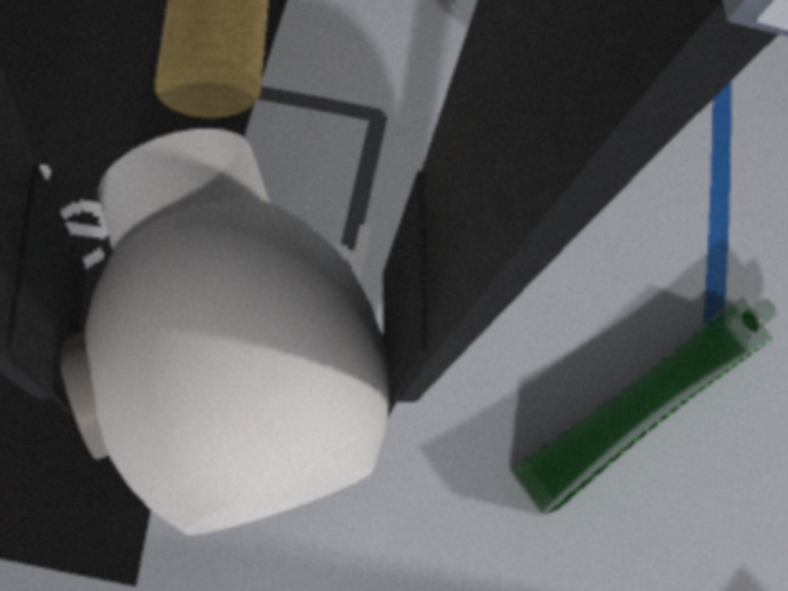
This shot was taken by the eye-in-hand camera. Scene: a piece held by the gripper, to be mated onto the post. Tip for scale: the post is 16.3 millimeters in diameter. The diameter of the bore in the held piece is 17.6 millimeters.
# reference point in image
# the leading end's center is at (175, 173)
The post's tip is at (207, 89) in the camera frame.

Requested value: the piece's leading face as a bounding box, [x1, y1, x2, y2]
[97, 127, 251, 214]

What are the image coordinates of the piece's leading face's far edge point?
(173, 210)

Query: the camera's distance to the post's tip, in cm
14.2 cm

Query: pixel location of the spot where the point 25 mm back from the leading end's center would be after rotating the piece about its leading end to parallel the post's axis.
(162, 328)

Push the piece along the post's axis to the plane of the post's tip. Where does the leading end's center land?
(183, 96)

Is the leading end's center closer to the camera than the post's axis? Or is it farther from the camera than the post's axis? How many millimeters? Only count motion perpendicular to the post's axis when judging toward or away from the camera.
3 mm farther

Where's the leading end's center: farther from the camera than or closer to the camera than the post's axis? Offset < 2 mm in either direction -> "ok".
Farther

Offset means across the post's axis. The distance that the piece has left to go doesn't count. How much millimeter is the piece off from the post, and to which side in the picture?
4 mm to the left

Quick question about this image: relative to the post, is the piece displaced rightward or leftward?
It's displaced leftward.

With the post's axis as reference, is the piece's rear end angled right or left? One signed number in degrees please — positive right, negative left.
19
